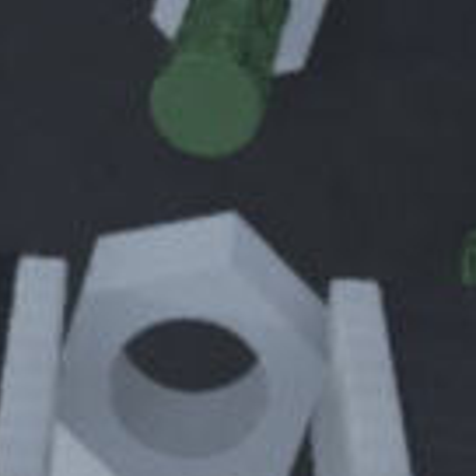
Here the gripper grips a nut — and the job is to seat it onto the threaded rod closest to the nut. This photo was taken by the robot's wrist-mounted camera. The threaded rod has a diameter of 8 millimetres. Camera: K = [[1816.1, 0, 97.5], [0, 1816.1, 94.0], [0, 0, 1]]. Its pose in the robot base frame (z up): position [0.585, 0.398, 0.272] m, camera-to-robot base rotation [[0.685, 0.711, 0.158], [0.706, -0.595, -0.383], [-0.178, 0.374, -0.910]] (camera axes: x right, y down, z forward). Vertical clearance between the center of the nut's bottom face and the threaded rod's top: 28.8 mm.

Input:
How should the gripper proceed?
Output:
Swing the nut's tail end 5° left and 3° to the far side, pivoting on its leading end. Shift the nut 3 mm left. Then push it straight on.
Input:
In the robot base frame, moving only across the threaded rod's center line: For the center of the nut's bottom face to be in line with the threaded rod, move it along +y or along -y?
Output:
-y
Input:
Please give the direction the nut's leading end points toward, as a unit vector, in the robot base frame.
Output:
[-0.04, -0.09, -1.00]
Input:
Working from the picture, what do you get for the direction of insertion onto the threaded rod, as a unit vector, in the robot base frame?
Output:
[0.00, 0.00, -1.00]
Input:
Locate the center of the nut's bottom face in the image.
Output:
(192, 327)
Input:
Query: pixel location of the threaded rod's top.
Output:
(206, 107)
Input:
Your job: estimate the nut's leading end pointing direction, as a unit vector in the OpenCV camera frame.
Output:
[0.09, -0.35, 0.93]
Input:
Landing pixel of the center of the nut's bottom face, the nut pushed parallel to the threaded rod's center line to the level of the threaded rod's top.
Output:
(247, 123)
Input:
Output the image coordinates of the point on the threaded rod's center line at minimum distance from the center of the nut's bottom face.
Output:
(141, 307)
